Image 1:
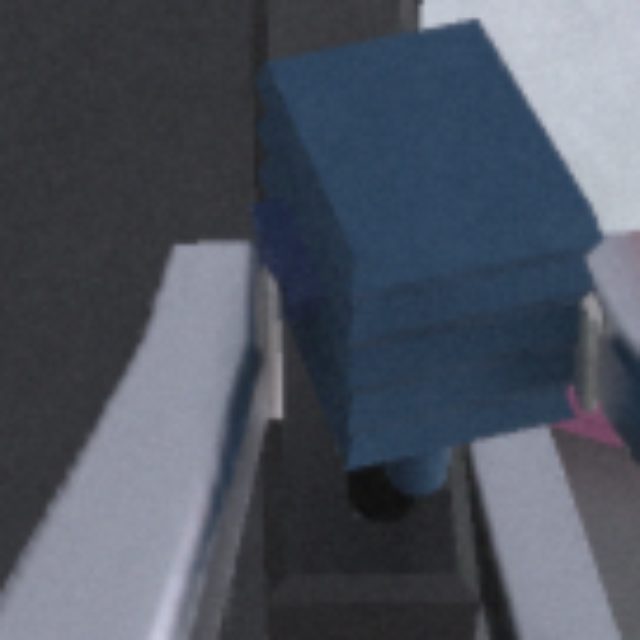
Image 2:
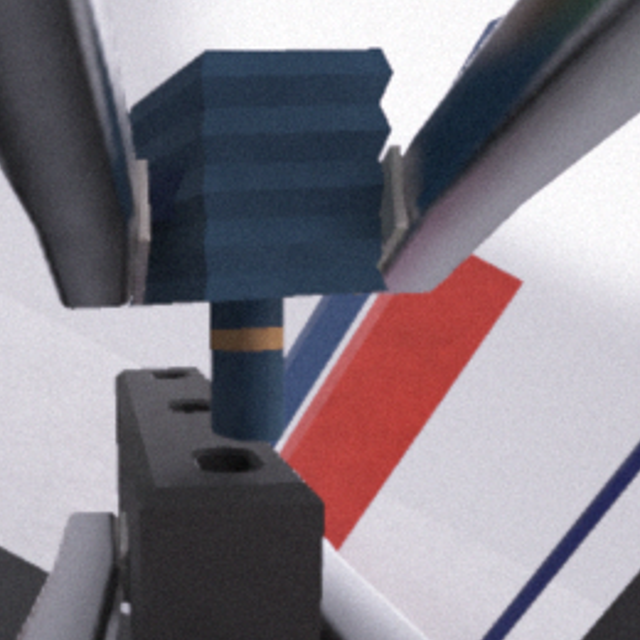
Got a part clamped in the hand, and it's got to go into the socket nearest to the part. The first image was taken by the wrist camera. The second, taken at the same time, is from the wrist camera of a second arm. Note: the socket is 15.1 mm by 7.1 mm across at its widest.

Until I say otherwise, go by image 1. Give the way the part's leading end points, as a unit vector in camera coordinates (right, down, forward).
[0.10, 0.68, 0.72]

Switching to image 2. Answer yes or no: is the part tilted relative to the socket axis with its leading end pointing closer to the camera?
Yes

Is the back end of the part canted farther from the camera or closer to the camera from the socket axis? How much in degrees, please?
Farther, 3.0 degrees

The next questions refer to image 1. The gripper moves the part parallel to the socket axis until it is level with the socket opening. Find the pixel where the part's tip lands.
[403, 464]

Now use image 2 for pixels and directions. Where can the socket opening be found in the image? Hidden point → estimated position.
[226, 459]

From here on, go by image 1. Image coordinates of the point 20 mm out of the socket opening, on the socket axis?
[387, 338]

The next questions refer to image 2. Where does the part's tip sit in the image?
[246, 435]

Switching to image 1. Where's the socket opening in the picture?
[379, 458]

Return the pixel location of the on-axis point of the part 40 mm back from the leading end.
[419, 160]

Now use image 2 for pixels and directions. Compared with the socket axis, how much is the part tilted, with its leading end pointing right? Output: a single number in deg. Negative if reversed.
1.1

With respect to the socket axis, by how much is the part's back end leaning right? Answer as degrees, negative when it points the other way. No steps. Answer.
-1.1

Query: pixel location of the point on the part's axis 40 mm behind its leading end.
[244, 110]

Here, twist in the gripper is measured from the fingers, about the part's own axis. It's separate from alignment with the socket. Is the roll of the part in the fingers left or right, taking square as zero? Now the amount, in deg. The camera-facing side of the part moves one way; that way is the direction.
Right, 14.4 degrees

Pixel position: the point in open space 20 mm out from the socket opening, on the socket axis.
[227, 306]

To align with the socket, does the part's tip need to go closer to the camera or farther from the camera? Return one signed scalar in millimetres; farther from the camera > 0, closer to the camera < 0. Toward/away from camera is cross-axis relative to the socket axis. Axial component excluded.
0

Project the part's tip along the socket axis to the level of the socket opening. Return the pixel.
[245, 459]

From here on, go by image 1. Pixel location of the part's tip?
[404, 446]

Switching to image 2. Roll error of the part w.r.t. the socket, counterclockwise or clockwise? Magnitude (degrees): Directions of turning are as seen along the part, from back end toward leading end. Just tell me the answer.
Counterclockwise, 14.4 degrees
